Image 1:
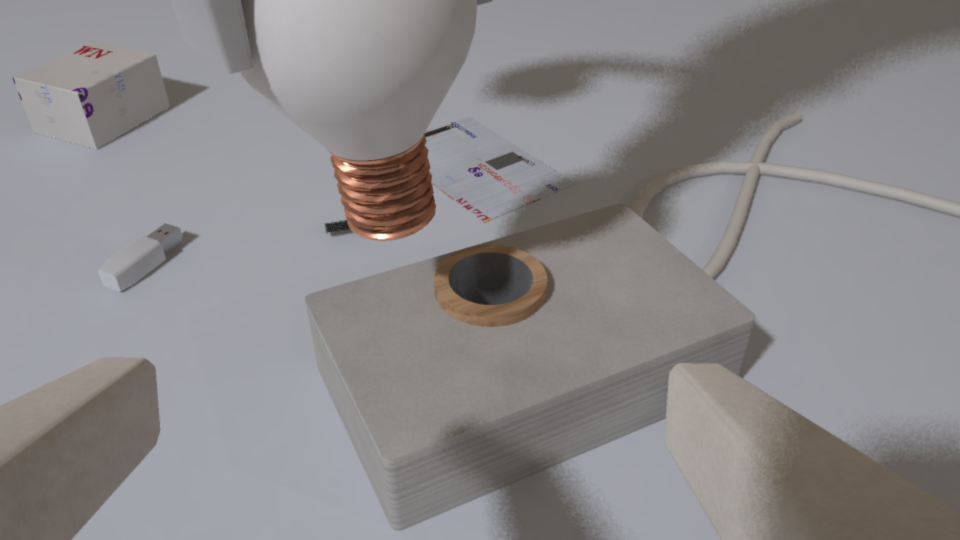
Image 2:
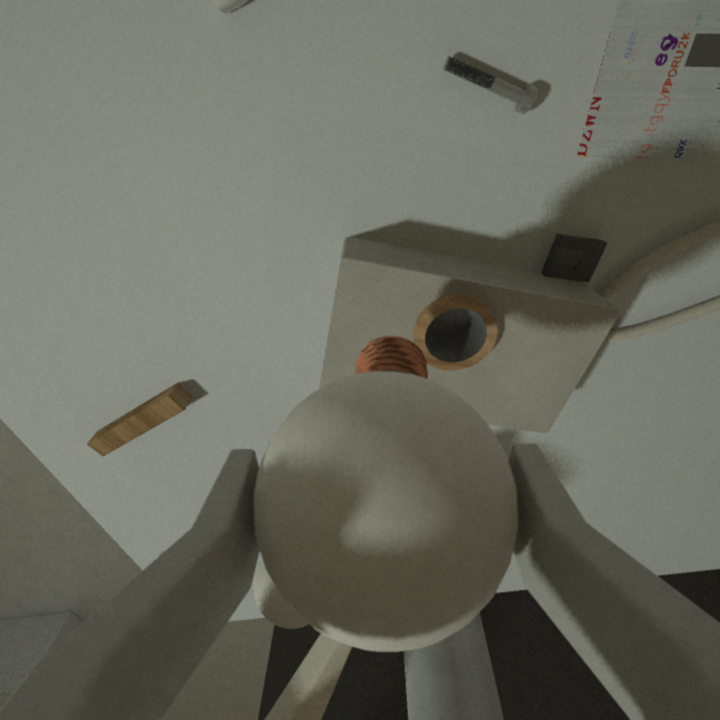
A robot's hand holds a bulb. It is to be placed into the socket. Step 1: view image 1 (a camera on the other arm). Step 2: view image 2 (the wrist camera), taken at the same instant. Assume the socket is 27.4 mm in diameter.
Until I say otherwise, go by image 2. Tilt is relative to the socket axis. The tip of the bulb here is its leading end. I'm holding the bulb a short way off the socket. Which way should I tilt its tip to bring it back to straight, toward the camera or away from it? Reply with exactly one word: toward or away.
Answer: toward

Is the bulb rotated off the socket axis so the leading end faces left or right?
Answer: right

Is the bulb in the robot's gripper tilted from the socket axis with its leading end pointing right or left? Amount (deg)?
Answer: 4° right

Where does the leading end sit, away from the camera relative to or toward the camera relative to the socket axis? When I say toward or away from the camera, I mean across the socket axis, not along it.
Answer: toward

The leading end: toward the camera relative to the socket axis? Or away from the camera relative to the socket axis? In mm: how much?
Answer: 15.1 mm toward
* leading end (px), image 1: (392,215)
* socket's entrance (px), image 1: (490,277)
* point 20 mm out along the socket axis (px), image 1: (491,226)
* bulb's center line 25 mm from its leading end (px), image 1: (376,137)
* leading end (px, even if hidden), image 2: (391,364)
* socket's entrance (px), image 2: (455,336)
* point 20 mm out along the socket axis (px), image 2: (465,361)
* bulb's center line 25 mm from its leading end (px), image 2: (389,406)
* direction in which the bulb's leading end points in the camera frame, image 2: [0.10, -0.51, 0.86]
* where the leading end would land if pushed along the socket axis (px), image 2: (387,323)
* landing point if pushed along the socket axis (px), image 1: (399,304)

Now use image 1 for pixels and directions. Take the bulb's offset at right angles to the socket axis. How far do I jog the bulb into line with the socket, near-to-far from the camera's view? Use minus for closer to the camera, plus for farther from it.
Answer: +11.6 mm

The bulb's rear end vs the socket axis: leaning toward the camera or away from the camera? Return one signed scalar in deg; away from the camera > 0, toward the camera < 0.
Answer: -1

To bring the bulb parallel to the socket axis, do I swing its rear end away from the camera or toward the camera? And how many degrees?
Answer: 1° away
